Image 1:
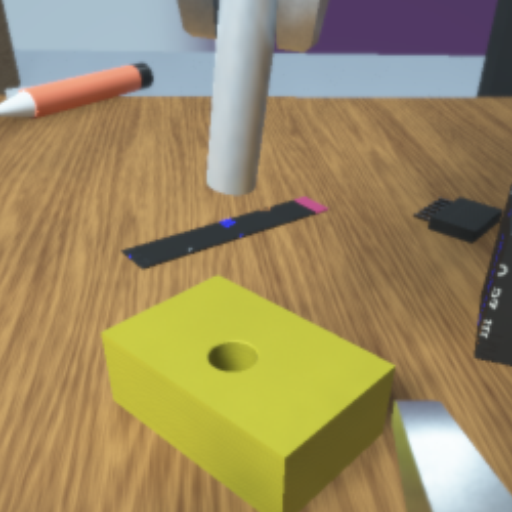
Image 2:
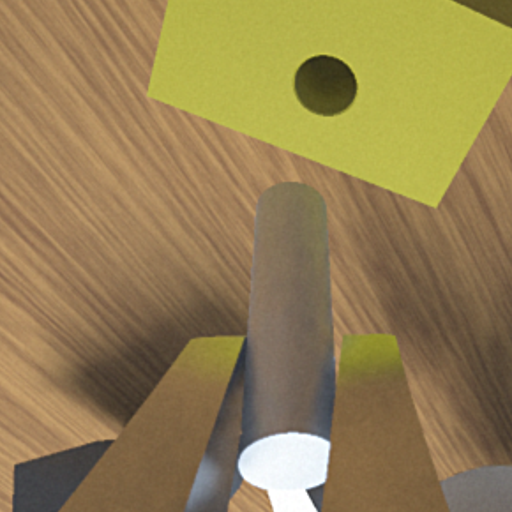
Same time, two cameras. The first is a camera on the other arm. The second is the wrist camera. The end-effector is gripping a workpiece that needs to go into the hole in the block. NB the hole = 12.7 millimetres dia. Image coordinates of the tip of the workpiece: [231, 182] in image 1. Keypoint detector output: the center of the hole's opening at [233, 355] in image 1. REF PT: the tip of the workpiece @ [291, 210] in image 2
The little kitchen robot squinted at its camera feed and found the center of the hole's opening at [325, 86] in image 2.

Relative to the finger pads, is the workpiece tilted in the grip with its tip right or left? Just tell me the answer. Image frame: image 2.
Left
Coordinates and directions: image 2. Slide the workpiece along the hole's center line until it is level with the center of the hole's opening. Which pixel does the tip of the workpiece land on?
[325, 82]
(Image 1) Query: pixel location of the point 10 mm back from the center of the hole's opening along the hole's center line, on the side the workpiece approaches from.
[232, 323]
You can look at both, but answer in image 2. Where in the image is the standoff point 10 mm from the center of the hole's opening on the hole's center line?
[319, 108]
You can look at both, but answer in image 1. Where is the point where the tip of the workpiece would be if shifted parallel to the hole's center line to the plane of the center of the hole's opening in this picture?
[234, 353]
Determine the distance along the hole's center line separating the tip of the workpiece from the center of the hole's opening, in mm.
45.8 mm
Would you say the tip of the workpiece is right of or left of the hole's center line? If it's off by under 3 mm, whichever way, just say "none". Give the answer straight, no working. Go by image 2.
none
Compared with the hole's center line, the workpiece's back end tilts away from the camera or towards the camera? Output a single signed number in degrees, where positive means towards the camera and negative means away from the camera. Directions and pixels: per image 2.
0
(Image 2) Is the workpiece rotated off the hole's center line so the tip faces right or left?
Left
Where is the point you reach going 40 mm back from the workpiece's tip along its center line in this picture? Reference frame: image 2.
[290, 433]
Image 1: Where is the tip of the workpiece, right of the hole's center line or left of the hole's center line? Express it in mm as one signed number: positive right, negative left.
0.3
